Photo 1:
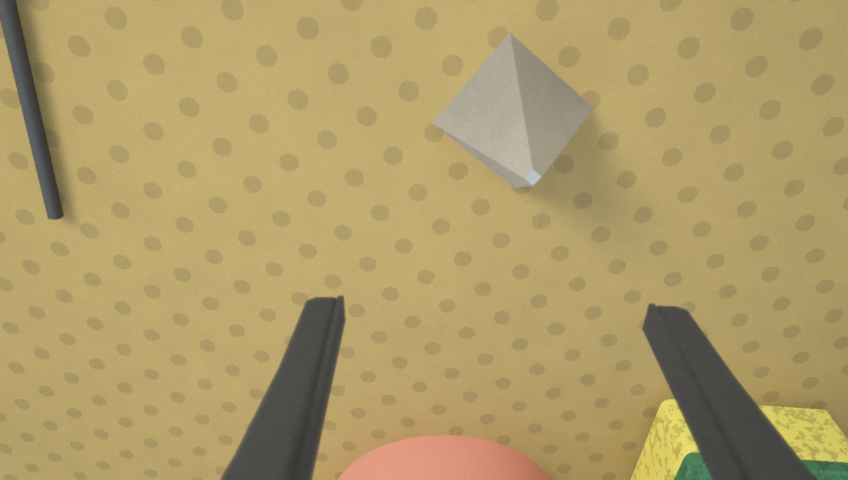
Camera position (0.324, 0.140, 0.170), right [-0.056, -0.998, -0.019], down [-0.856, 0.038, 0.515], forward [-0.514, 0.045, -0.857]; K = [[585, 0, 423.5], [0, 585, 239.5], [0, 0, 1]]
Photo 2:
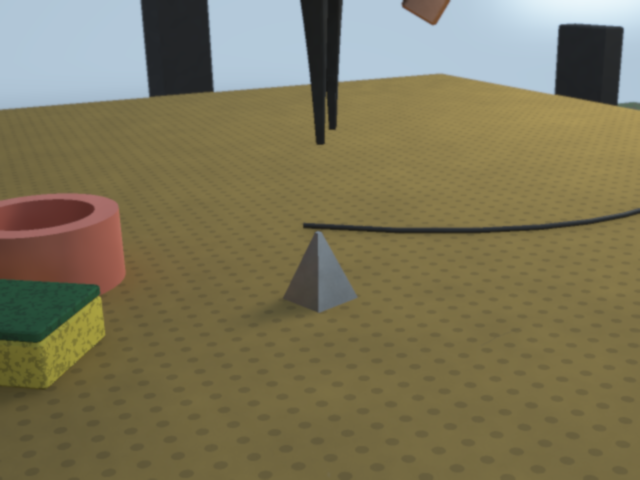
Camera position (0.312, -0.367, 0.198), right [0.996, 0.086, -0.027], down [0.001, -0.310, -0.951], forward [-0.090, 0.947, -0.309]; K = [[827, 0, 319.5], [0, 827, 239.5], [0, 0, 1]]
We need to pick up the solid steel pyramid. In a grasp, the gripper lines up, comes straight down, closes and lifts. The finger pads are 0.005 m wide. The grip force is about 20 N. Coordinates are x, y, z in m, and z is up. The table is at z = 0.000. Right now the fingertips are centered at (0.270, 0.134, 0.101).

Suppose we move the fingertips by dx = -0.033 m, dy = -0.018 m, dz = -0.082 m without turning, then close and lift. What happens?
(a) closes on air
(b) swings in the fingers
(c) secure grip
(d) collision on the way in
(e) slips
a
